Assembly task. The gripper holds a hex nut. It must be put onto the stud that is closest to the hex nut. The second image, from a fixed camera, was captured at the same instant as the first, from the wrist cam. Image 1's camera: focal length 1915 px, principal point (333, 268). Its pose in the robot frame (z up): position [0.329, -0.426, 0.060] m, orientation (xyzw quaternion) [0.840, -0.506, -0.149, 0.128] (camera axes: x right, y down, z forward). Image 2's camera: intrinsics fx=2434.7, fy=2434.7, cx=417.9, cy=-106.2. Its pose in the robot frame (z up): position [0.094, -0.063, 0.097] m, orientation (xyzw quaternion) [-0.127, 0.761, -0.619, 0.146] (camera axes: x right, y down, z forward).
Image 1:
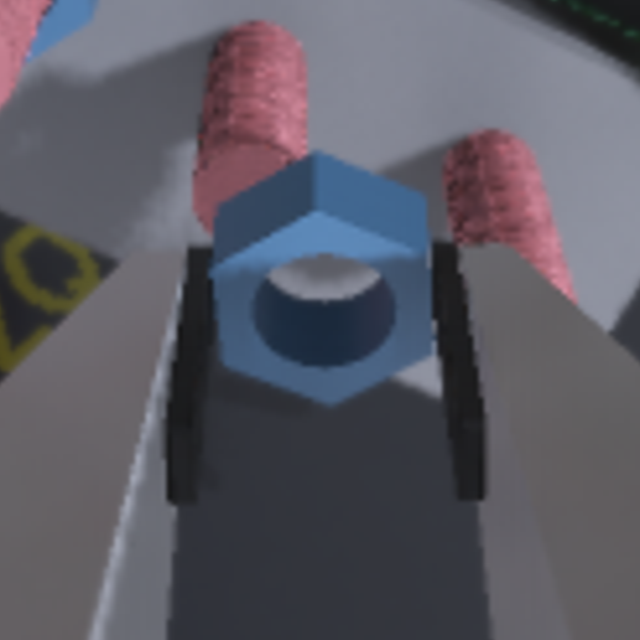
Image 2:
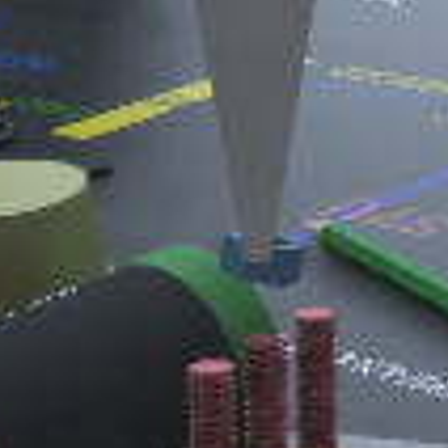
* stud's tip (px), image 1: (248, 198)
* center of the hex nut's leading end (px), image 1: (323, 246)
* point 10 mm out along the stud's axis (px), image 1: (244, 261)
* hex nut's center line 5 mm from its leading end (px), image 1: (324, 294)
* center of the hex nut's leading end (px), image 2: (259, 276)
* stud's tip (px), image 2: (265, 338)
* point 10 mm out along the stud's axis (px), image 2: (265, 282)
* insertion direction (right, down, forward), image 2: [0.01, 1.00, 0.05]
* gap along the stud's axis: 10.1 mm
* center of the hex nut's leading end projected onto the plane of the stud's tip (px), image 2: (259, 332)
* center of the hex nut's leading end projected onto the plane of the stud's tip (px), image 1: (322, 183)
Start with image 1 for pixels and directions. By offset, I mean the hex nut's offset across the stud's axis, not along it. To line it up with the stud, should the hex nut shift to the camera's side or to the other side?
the other side
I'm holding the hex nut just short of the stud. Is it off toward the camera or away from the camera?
It's off toward the camera.
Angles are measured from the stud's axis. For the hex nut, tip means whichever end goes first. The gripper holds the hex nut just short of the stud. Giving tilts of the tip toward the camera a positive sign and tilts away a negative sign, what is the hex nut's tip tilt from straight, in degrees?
+11°
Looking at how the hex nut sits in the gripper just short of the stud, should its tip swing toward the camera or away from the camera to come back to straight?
Its tip should swing 11° away from the camera.
